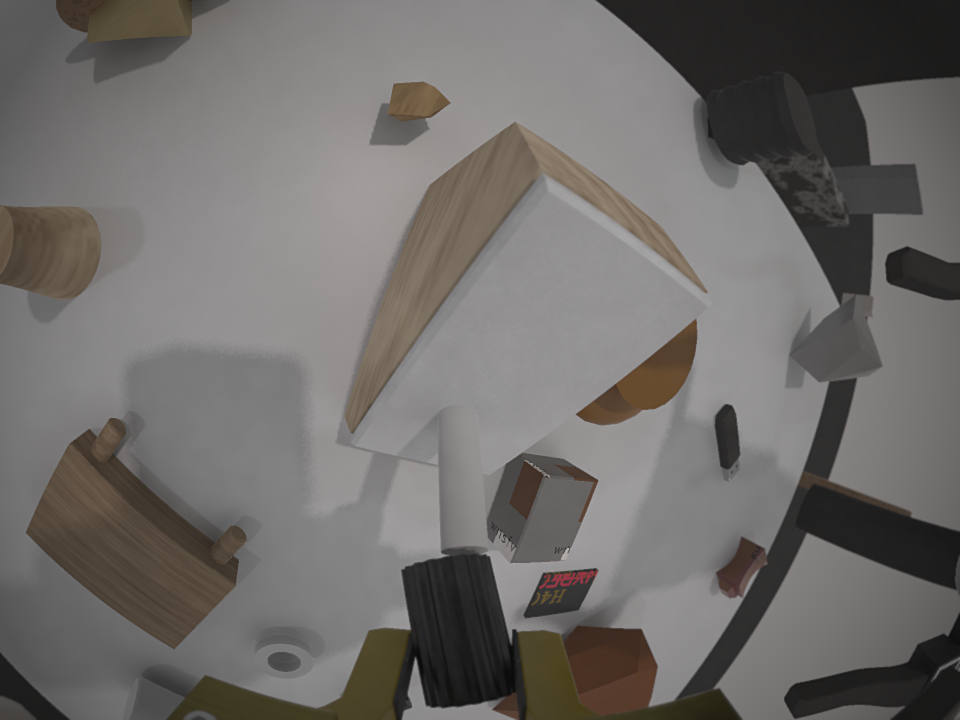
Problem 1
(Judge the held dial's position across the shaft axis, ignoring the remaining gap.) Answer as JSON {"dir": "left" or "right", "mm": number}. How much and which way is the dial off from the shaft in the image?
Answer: {"dir": "left", "mm": 3}
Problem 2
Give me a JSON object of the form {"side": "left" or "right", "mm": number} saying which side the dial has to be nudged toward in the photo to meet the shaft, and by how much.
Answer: {"side": "right", "mm": 3}
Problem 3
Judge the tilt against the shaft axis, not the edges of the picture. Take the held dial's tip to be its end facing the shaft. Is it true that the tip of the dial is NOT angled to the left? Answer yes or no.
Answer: no
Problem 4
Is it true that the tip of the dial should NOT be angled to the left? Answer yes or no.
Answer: yes
